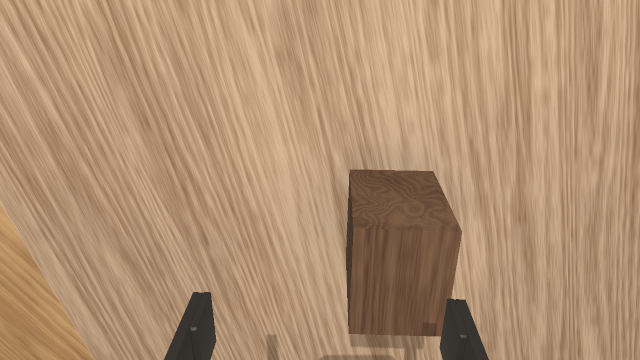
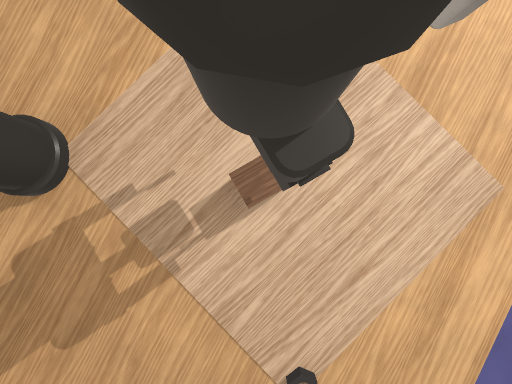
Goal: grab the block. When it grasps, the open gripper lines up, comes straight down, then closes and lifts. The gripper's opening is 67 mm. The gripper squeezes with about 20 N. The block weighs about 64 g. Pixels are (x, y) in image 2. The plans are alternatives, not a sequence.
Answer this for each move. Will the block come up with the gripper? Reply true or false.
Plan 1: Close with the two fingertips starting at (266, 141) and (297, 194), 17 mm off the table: true
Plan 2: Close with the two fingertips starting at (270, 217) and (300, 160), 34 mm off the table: false
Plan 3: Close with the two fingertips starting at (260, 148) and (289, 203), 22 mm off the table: true
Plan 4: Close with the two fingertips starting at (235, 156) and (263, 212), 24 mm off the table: true
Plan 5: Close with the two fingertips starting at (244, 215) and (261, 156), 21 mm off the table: false
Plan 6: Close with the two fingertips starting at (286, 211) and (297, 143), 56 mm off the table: false
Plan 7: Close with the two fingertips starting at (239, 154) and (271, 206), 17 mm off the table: true
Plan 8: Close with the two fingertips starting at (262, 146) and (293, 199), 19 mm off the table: true
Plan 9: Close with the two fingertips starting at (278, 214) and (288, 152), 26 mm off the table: false
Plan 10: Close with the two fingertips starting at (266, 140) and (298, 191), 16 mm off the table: true
